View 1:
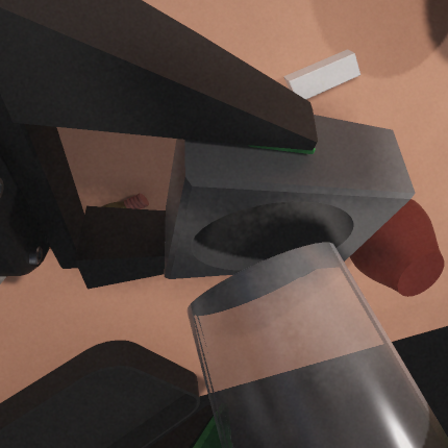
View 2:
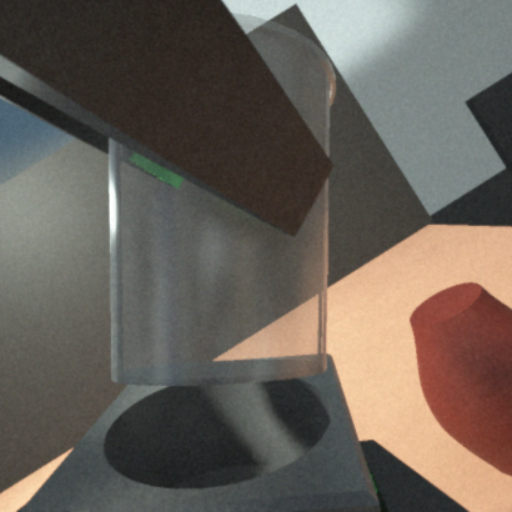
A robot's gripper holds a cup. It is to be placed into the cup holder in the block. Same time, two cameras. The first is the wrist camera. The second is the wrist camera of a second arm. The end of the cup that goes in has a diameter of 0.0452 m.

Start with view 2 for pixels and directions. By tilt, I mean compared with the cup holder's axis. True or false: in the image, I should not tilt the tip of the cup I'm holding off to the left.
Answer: True

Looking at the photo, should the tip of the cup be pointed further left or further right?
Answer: It should be pointed further right.

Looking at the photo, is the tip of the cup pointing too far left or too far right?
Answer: It's pointing too far left.

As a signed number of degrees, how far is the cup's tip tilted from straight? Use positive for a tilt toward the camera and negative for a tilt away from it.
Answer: +16°

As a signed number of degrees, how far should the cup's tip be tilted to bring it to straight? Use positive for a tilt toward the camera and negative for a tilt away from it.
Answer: -16°

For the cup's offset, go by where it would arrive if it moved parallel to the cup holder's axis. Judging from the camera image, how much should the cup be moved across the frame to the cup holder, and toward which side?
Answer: 1.0 mm toward the left

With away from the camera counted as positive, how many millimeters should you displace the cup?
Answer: 4.7 mm
